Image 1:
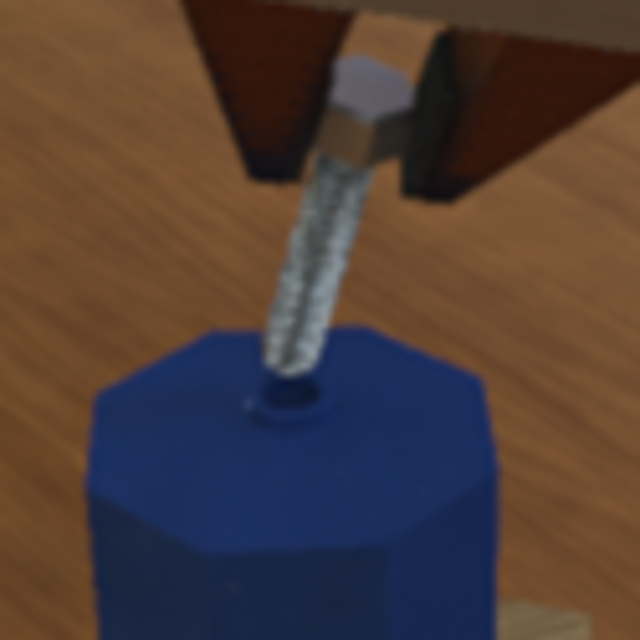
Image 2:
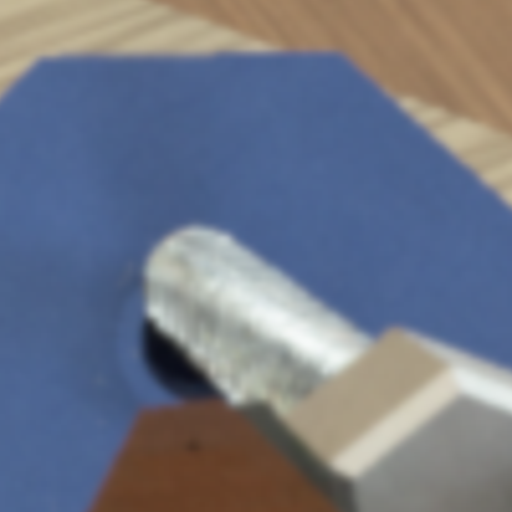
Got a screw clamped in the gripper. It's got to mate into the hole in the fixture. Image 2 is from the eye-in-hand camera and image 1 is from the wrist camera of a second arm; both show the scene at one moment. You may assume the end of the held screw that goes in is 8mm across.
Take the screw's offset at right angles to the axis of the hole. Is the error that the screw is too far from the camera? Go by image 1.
Yes
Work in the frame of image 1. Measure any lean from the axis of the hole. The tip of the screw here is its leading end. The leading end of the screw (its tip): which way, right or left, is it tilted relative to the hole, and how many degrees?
Left, 13.4°
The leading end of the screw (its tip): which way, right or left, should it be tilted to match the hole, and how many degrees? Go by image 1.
Right, 13.4°
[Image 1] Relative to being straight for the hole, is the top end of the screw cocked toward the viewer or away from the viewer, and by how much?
Toward the viewer, 13.4°
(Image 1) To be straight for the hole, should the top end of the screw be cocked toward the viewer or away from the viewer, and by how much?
Away from the viewer, 13.4°
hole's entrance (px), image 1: [289, 393]
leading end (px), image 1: [287, 355]
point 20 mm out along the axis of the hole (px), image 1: [285, 264]
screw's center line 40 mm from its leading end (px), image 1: [353, 131]
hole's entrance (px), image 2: [199, 343]
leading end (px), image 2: [196, 282]
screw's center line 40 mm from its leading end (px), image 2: [415, 471]
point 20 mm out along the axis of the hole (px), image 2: [208, 353]
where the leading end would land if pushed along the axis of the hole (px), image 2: [195, 282]
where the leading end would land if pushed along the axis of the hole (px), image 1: [288, 377]
